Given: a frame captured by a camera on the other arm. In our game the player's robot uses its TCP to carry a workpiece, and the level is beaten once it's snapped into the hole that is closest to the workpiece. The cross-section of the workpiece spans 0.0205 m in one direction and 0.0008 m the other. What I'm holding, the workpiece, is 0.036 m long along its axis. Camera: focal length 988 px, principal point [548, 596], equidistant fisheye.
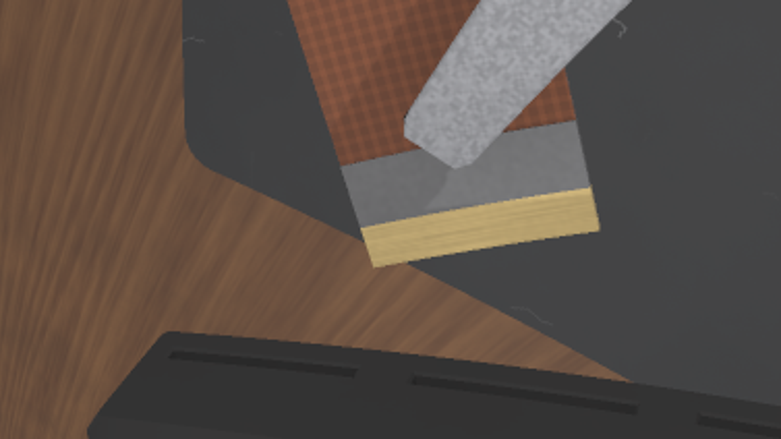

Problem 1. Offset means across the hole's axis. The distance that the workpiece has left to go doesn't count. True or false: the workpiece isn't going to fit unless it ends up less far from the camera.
True
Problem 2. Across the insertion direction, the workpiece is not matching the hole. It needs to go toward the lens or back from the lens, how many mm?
Toward the lens, 5 mm.
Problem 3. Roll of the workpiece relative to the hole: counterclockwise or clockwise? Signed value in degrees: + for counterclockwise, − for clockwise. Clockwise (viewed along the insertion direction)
7
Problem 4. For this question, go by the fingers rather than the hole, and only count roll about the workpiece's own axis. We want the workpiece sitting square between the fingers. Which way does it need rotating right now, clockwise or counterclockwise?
It needs rotating counterclockwise, by 9°.
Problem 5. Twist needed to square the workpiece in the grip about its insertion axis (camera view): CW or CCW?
CCW
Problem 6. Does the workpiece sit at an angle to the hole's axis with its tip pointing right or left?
right
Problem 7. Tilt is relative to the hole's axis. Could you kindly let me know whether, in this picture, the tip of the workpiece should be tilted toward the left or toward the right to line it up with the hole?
The tip should be tilted toward the left.
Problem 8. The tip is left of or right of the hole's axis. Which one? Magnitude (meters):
0.003 m left
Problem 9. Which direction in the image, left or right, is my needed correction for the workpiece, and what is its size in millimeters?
Right, 3 mm
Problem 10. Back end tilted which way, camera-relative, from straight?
Away from the camera.
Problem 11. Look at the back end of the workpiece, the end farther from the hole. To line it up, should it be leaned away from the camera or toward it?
Toward it
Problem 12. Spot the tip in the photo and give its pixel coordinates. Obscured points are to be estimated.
[483, 246]
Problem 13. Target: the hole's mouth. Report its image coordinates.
[521, 391]
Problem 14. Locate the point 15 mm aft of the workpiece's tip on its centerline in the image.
[439, 85]
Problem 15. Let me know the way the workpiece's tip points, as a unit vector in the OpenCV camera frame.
[0.21, 0.72, 0.66]
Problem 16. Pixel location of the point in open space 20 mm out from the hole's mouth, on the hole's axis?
[515, 195]
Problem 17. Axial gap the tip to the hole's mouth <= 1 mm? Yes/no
no
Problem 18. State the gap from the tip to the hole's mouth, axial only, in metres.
0.013
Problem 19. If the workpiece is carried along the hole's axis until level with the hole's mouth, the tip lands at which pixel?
[490, 363]
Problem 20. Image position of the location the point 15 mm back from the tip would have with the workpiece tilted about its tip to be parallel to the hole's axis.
[475, 87]
